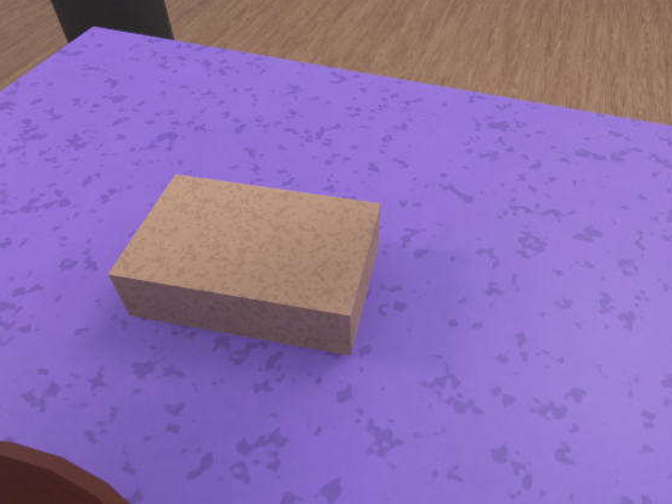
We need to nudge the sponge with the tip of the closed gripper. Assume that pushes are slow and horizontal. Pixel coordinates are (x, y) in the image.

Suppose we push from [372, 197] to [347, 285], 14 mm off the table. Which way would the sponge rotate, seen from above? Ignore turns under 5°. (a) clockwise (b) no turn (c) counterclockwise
a
